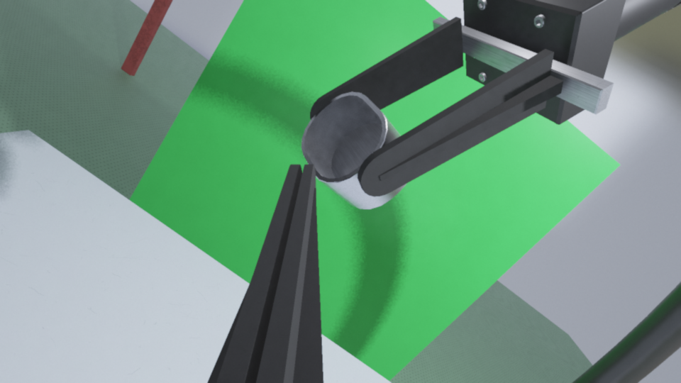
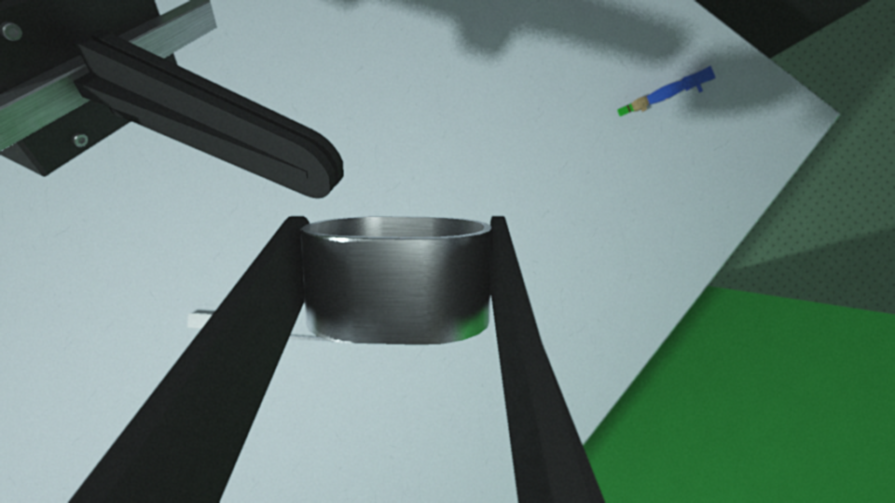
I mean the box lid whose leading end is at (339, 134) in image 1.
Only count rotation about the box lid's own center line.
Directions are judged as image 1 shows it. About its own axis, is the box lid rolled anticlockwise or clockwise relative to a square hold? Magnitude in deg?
clockwise, 3°
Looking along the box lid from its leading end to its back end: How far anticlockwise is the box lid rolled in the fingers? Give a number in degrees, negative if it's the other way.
-3
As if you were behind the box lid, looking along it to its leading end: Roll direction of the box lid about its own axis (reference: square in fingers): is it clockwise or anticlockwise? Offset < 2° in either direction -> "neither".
anticlockwise
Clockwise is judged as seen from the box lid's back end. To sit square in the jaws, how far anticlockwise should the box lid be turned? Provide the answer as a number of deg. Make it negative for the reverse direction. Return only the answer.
-3
